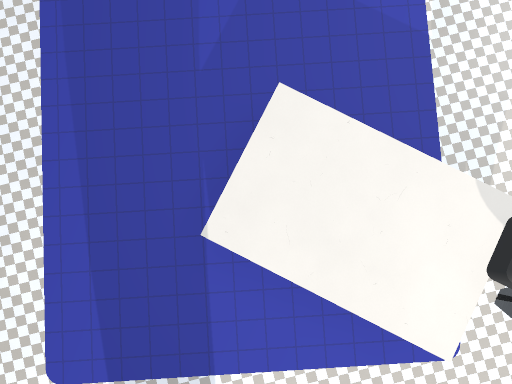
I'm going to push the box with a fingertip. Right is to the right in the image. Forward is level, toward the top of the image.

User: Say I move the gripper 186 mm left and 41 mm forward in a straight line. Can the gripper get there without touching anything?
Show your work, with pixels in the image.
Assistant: Path of the gripper's tip: (499, 297) to (237, 239)
Height above the table: 42 mm to 42 mm
After 27 mm, a finger hits the box at (473, 310).
Answer: No.
